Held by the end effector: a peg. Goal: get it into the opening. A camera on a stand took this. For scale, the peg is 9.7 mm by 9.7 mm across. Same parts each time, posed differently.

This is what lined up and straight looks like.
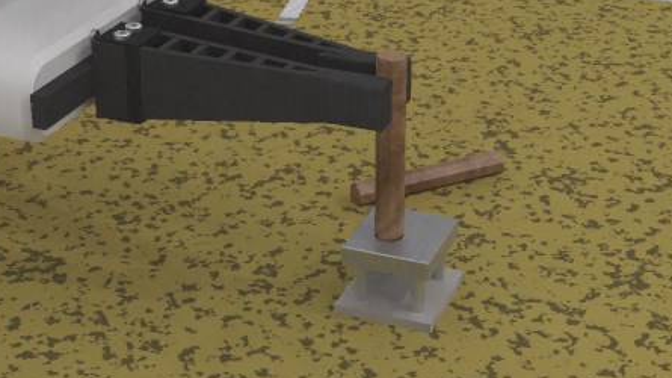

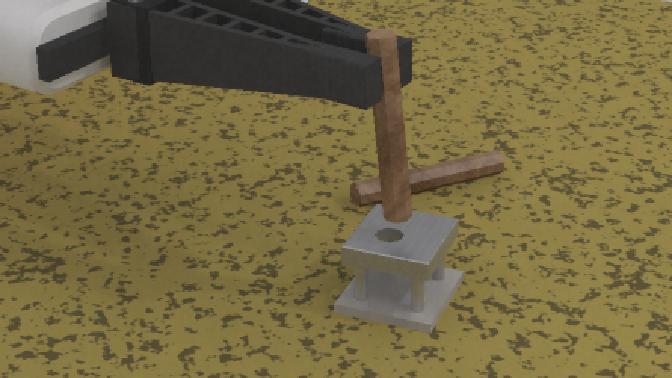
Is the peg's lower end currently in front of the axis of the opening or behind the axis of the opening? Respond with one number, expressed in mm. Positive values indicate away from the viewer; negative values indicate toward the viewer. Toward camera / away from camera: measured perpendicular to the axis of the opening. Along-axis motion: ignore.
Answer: -2.3
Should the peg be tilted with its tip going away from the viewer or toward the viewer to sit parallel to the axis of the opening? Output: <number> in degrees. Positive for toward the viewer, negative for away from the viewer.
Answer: -2.3
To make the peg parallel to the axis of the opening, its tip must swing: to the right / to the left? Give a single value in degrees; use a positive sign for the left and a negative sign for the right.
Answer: 5.8
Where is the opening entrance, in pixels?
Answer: (389, 235)

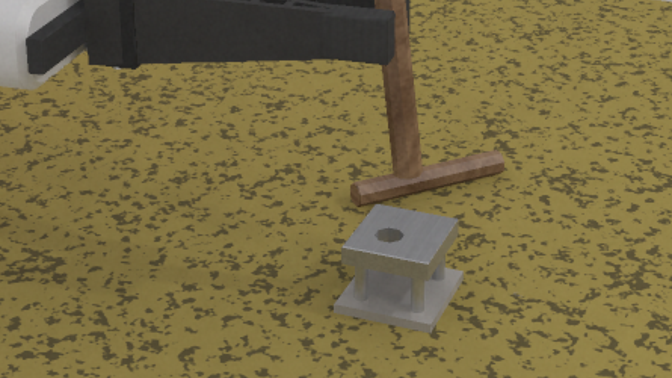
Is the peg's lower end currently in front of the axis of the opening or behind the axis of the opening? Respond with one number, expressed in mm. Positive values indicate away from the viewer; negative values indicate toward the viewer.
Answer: 0.3
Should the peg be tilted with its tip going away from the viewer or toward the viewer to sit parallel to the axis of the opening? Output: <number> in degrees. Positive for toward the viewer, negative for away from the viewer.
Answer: -2.0
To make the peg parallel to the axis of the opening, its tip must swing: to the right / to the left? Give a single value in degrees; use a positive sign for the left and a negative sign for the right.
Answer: 6.5
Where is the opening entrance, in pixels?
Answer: (389, 235)

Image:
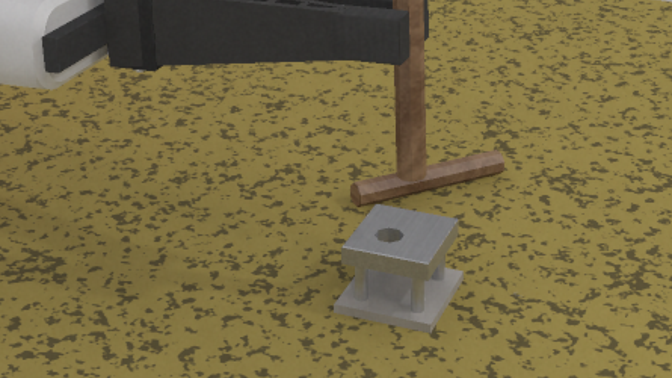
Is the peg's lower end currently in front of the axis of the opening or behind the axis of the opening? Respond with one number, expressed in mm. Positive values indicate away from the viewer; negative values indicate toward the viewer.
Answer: -2.8
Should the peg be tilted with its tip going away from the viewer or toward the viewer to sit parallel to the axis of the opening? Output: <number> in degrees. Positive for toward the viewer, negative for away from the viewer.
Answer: -2.7
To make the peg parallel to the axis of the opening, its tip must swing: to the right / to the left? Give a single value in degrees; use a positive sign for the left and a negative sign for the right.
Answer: 2.1
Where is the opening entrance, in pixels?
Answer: (389, 235)

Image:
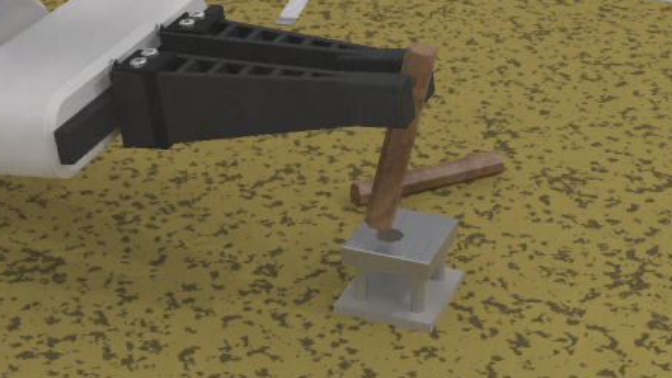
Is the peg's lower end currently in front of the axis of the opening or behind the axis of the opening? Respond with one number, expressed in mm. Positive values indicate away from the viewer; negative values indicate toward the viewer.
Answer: -2.7
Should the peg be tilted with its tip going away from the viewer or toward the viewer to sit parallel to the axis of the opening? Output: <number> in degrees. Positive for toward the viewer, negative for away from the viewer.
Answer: 0.2
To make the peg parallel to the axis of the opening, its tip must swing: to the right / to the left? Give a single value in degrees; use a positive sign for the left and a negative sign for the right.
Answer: -12.0
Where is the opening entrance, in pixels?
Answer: (389, 235)

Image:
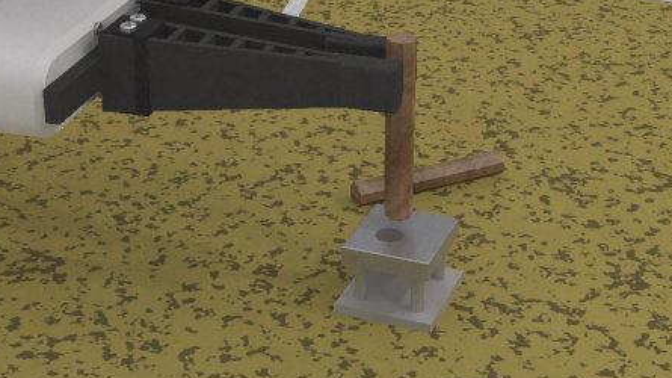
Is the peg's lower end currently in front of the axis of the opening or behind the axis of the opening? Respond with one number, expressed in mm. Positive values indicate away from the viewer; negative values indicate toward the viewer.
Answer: 7.2
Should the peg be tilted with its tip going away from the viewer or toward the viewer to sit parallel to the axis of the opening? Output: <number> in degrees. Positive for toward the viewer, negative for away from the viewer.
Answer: 0.0
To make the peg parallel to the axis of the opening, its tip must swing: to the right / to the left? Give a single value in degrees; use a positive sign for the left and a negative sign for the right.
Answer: 0.0
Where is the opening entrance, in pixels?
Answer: (389, 235)

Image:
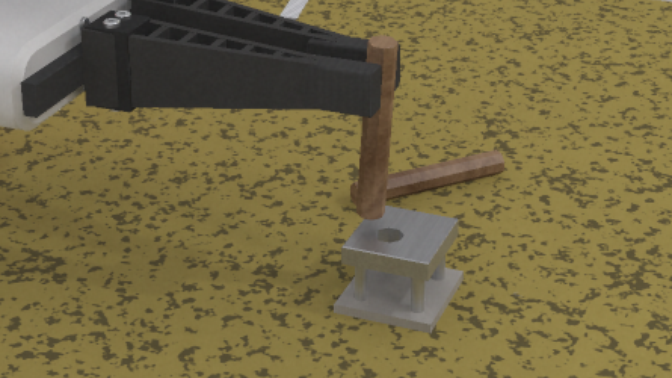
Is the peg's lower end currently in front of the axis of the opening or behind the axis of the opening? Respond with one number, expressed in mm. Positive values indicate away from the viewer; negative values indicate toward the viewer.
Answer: 8.4
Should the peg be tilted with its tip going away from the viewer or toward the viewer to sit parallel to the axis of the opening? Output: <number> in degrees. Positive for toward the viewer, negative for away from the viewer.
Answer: 3.7
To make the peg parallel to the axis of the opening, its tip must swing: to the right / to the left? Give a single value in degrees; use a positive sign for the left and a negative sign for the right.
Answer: -3.2
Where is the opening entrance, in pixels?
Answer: (389, 235)

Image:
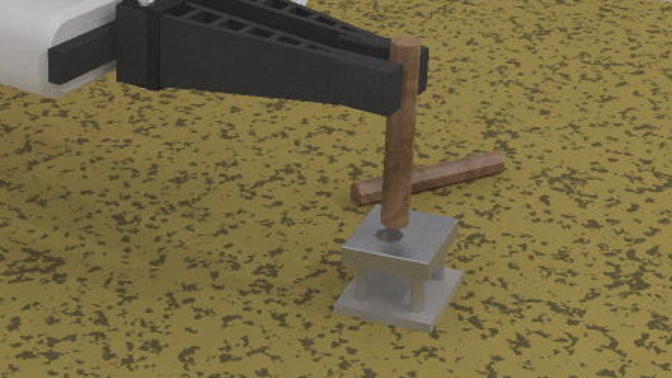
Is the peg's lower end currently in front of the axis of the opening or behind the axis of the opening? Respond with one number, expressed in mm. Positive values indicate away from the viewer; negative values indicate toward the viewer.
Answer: -1.8
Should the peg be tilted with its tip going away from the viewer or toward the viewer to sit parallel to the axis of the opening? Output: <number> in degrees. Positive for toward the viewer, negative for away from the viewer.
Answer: -1.8
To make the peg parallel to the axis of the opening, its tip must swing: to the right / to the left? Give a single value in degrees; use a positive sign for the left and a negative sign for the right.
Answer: -2.4
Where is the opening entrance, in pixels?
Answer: (389, 235)
